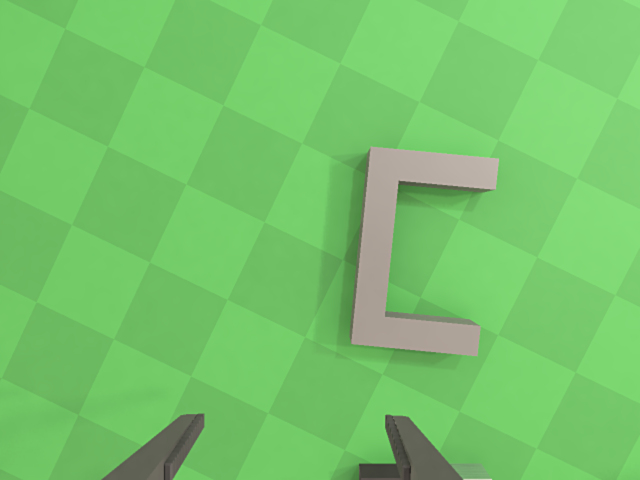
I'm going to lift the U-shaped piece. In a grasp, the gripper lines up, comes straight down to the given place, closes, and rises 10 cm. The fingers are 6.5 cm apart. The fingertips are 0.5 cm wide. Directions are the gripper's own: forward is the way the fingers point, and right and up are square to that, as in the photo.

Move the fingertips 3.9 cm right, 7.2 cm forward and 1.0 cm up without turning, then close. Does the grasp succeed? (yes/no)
no

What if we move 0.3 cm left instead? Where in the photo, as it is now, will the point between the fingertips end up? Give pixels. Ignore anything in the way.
(285, 420)

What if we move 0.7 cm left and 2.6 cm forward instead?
(284, 387)
